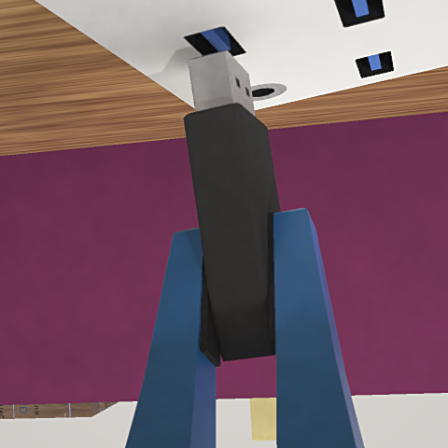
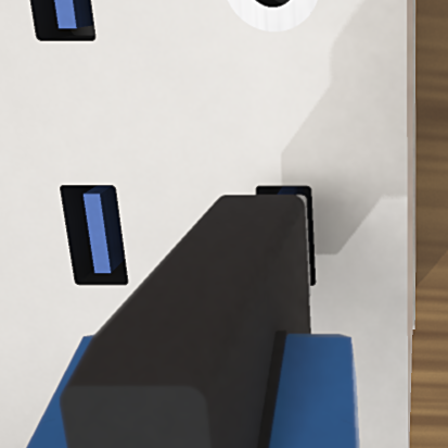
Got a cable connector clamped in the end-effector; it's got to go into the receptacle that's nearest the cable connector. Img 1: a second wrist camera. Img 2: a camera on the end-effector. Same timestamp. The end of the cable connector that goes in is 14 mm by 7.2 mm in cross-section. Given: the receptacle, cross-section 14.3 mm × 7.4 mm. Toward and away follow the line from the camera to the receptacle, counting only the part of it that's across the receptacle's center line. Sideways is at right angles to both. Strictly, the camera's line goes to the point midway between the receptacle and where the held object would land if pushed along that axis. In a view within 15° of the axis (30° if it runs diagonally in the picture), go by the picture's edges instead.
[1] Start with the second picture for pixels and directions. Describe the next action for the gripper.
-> It's lined up and straight, so push it straight in.
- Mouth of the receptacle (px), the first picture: (216, 45)
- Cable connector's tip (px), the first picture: (219, 66)
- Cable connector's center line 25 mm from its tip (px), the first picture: (240, 205)
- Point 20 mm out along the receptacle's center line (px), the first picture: (233, 154)
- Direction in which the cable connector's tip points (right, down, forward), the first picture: [-0.15, -0.98, 0.10]
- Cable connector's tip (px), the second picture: (281, 247)
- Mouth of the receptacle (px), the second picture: (286, 236)
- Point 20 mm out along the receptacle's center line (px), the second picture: (254, 297)
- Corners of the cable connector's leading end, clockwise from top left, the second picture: (249, 194), (306, 194), (311, 296), (256, 296)
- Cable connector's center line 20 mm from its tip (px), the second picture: (247, 312)
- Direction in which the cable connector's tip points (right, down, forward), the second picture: [-0.01, -0.32, 0.95]
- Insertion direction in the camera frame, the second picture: [0.00, -0.32, 0.95]
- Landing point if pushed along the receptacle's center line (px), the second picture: (286, 236)
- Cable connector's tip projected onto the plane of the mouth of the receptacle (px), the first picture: (216, 45)
